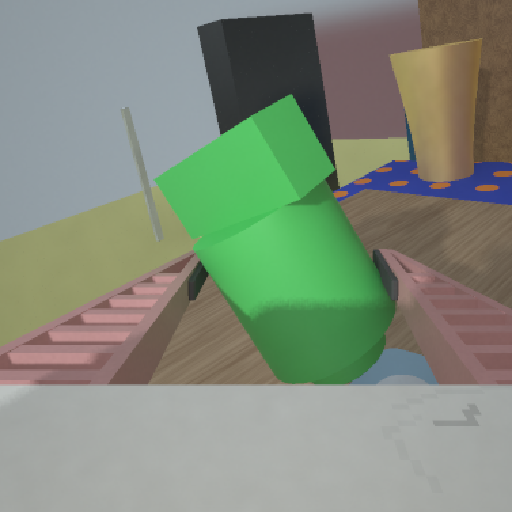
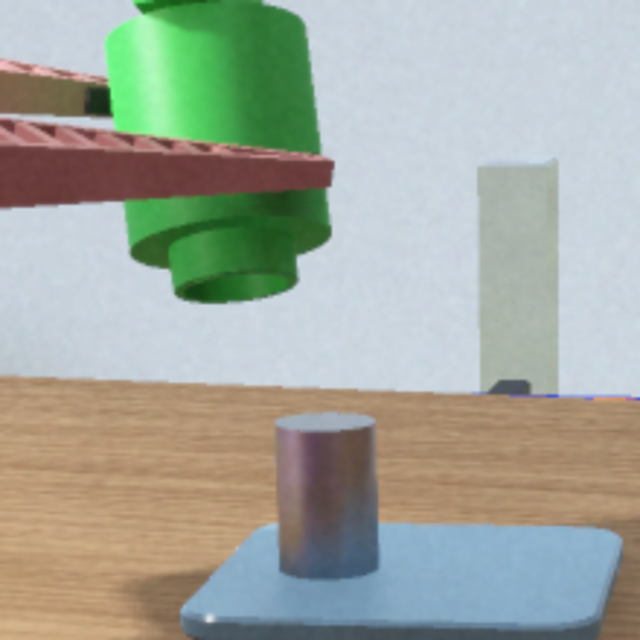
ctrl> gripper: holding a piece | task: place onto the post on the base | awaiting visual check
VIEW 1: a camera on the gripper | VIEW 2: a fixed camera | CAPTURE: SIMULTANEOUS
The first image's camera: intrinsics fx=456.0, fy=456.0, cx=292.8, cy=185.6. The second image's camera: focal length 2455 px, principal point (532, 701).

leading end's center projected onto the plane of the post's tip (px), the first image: (359, 427)
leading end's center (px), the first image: (347, 356)
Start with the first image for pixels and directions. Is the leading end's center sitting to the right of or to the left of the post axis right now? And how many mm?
left, 14 mm
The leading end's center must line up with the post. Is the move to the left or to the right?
right
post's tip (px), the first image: (402, 395)
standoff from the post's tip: 24 mm
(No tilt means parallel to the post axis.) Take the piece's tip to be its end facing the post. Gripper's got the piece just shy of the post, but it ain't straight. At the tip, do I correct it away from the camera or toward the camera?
Away
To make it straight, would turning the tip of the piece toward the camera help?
No
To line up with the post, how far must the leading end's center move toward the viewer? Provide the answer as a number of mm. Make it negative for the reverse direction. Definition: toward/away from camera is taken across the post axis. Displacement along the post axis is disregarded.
-11
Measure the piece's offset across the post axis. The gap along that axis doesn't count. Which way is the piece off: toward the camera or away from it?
Toward the camera, 11 mm.
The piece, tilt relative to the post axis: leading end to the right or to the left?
right
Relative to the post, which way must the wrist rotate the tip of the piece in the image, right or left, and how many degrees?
Left, 21 degrees
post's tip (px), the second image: (325, 421)
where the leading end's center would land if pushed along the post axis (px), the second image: (241, 415)
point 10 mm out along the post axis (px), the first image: (398, 368)
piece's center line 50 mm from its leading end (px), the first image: (253, 202)
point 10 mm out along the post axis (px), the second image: (323, 368)
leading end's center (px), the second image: (236, 288)
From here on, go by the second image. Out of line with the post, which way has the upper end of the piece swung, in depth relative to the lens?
Away from the lens
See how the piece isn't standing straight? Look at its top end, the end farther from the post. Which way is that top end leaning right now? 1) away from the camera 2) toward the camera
1
